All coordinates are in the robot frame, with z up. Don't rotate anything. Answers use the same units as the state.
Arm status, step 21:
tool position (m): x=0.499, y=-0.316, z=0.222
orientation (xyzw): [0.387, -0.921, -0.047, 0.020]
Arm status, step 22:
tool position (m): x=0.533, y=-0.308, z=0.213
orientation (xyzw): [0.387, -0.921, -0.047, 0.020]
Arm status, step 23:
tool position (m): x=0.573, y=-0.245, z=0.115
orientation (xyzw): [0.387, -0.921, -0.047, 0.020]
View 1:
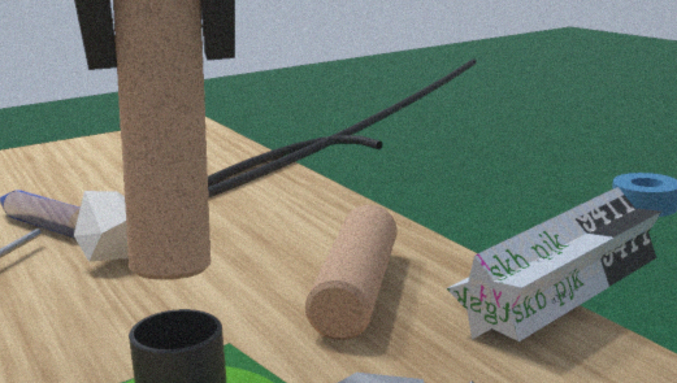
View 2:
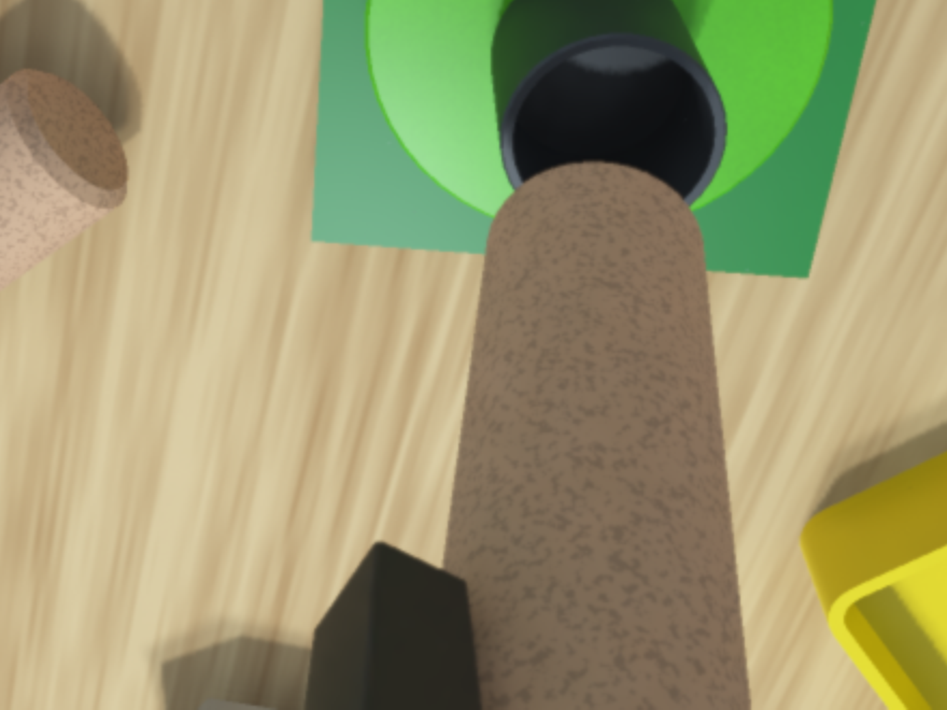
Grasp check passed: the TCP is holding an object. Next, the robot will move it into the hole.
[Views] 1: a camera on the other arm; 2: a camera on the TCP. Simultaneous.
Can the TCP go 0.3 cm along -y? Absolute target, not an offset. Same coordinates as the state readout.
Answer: x=0.573, y=-0.248, z=0.115
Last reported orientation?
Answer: [0.387, -0.921, -0.047, 0.020]
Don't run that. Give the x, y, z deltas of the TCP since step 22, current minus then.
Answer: x=0.040, y=0.063, z=-0.098
